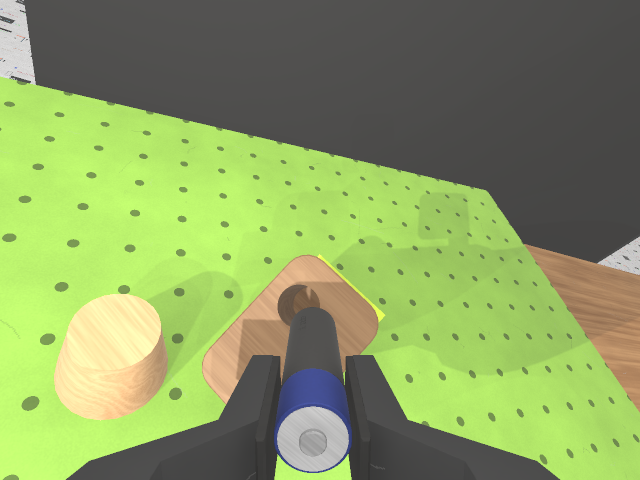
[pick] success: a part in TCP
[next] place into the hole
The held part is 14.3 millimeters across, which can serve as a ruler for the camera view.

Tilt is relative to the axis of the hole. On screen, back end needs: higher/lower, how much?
Higher, 18°

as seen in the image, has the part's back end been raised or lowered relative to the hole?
it's been lowered.

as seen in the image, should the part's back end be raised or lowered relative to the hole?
it should be raised.

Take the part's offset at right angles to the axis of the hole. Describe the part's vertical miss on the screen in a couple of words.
Too far down

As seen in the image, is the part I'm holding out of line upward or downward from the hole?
downward

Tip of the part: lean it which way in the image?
Right

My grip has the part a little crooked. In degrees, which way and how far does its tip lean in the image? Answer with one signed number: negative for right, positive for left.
7°

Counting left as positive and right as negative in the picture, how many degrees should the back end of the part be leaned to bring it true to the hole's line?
7°

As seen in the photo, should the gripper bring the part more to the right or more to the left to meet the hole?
It should bring it more to the left.

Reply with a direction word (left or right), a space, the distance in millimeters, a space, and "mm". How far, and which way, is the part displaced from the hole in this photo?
right 5.9 mm

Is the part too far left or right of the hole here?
right
